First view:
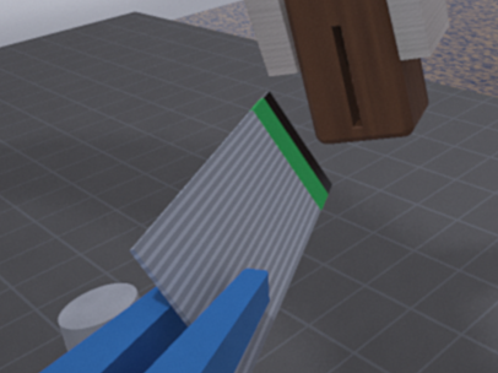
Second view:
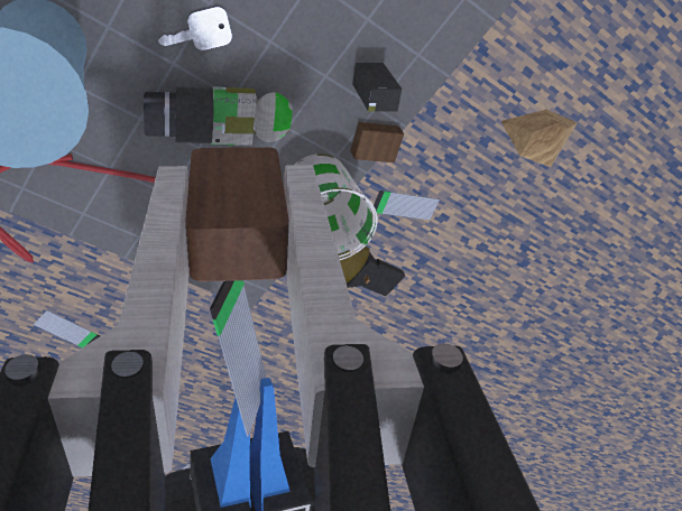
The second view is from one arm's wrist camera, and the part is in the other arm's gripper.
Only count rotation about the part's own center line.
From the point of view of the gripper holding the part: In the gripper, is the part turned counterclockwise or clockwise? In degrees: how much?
Counterclockwise, 31.8°
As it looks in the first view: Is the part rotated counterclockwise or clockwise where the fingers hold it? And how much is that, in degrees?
Counterclockwise, 31.8°
